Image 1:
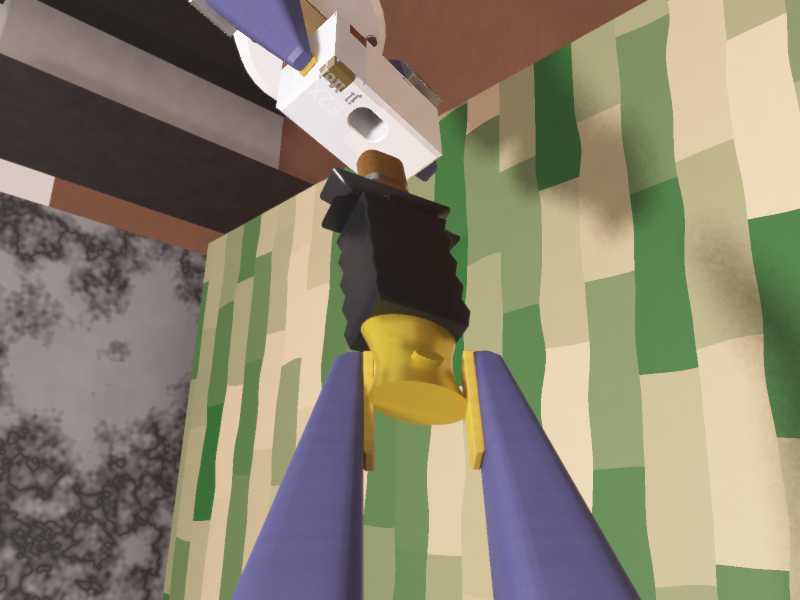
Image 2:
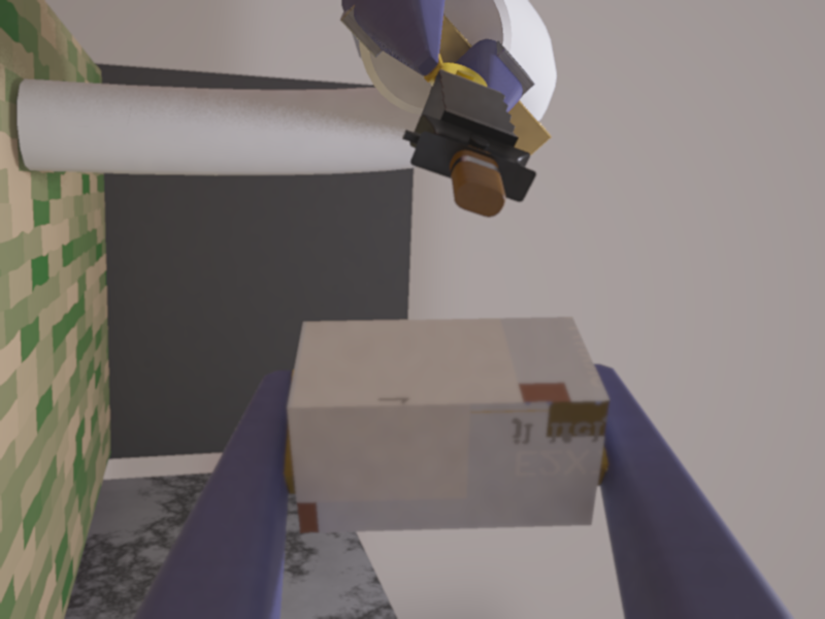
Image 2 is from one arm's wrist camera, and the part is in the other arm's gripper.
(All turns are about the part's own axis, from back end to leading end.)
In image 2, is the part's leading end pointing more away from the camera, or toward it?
Toward

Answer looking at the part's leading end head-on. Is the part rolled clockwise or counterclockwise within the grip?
Counterclockwise

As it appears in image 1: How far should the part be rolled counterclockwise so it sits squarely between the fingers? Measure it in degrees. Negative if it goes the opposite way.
+25

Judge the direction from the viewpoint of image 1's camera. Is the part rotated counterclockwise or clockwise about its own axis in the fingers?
Clockwise
